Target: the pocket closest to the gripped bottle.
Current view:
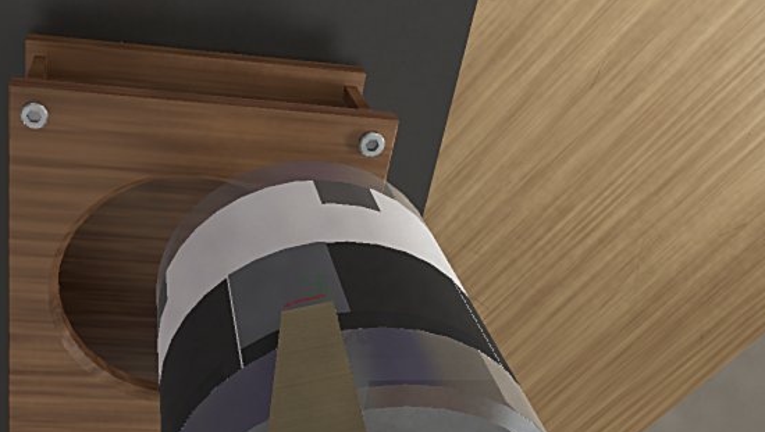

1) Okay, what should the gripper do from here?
Shift the gripped bottle 25.0 mm to the left and 10.8 mm away from the viewer. Then guide it straight in.
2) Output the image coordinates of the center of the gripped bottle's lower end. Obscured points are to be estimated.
[296, 284]
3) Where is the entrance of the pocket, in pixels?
[186, 296]
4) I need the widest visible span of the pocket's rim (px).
255
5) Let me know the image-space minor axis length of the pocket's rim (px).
215
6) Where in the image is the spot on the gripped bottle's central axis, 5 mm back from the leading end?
[300, 297]
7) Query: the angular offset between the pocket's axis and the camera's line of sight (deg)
32
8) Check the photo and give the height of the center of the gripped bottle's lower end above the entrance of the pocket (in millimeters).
20.6
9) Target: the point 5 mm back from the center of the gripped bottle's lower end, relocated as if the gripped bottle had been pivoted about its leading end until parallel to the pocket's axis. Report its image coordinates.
[300, 296]
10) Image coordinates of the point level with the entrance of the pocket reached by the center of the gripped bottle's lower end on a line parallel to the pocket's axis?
[283, 239]
